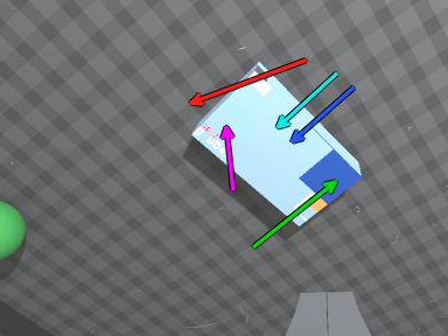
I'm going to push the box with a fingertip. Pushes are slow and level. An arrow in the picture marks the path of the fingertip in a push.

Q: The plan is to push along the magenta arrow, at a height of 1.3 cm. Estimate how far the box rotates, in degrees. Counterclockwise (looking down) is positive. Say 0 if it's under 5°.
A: -23

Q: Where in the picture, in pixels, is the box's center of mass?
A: [280, 149]

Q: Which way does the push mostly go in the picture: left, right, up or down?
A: up

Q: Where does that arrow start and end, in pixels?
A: From [233, 189] to [226, 127]
